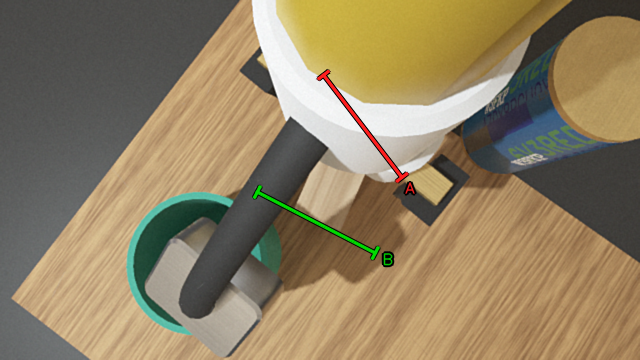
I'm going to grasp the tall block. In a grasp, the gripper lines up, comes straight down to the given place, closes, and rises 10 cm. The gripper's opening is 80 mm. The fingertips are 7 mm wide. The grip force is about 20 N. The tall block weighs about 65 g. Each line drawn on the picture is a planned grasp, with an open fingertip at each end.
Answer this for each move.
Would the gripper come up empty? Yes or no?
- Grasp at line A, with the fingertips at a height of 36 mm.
Yes
